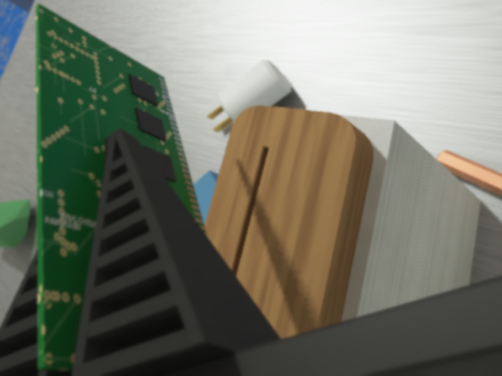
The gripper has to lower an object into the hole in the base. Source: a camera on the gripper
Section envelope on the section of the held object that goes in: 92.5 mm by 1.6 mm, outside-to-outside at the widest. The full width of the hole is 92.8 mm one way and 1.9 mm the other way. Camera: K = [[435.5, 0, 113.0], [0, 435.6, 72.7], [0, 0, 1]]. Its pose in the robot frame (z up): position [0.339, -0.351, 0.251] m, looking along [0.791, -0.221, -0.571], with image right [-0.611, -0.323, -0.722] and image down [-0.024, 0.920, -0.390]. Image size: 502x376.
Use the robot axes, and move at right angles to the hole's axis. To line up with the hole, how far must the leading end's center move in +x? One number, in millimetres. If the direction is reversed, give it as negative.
-0.7

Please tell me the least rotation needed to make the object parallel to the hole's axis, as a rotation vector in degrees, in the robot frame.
[0, 0, 0]

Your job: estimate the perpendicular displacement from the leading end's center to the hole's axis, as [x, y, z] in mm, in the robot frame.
[-0.7, 23.0, 0.0]

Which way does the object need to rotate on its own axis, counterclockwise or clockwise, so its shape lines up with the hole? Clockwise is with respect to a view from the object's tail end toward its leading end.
clockwise

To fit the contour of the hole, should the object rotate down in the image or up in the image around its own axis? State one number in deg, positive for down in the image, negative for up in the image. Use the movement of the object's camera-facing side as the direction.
38

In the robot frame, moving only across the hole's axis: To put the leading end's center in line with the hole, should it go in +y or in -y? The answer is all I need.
+y

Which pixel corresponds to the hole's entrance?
(231, 280)

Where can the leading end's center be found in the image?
(193, 190)

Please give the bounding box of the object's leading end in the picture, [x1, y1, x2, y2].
[162, 81, 240, 359]

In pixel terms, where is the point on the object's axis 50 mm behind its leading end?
(65, 141)

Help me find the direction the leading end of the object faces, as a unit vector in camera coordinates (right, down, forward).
[0.72, 0.39, 0.57]

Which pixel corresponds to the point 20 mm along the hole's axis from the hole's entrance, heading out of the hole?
(195, 272)

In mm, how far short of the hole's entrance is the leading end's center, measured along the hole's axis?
30.7 mm

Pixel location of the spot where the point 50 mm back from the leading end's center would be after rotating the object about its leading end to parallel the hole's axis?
(65, 141)

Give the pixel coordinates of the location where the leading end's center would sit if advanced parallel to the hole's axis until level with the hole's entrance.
(247, 211)
